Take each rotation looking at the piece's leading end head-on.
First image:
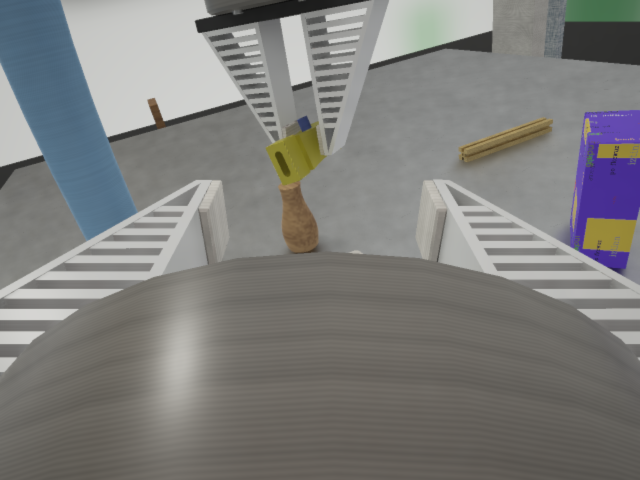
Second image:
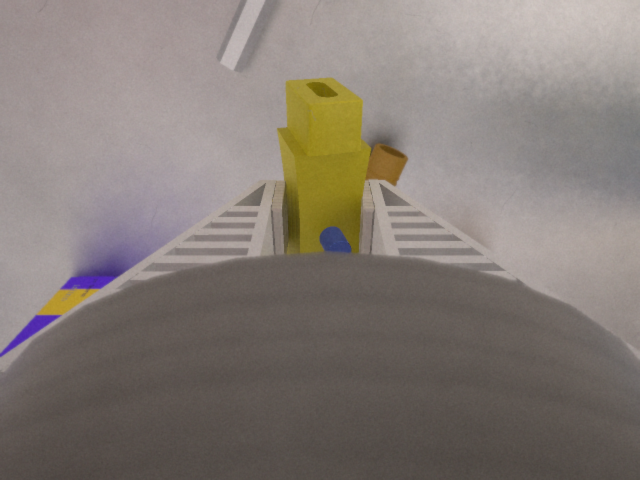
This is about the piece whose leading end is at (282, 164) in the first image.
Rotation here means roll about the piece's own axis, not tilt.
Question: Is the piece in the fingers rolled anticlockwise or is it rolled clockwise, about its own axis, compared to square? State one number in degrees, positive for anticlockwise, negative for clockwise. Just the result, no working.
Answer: 16
